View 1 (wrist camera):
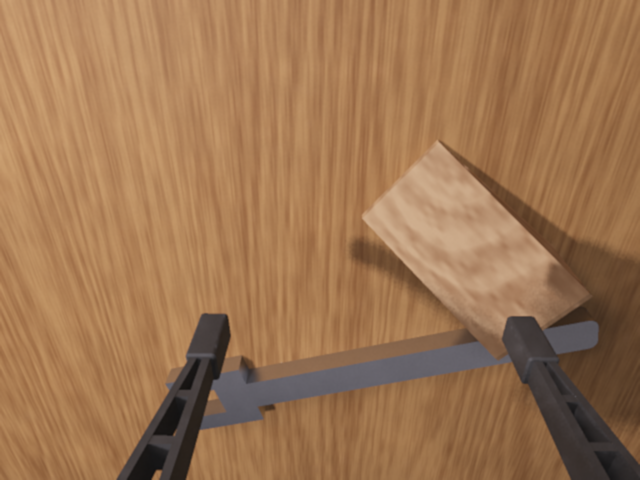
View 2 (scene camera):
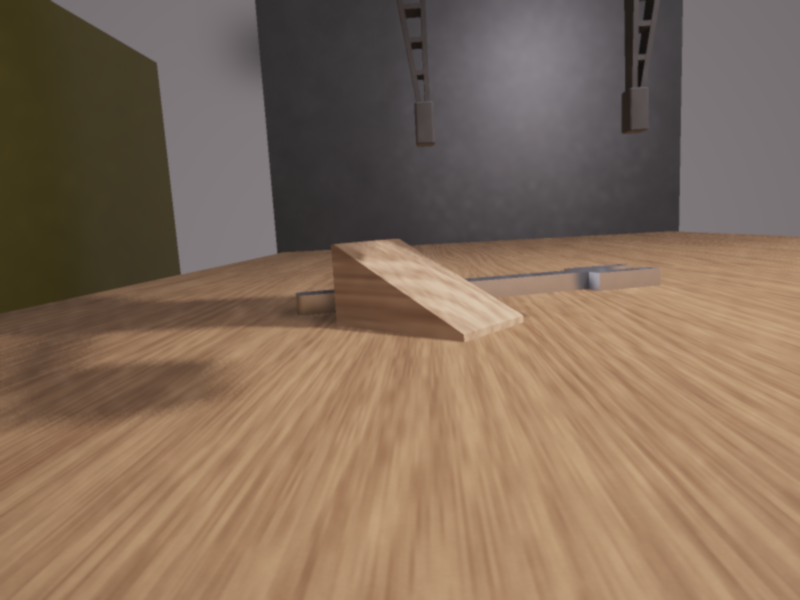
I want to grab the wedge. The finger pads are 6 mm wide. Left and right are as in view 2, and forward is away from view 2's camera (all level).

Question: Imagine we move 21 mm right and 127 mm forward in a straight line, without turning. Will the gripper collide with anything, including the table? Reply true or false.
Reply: false
